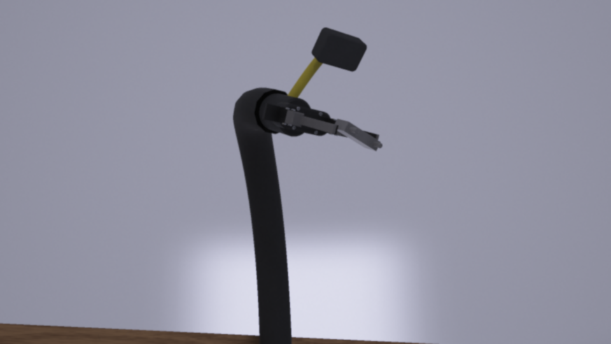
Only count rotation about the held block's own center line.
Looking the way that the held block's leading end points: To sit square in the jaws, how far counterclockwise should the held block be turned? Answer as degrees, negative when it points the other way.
-16
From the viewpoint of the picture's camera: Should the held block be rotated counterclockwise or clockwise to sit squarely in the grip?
counterclockwise
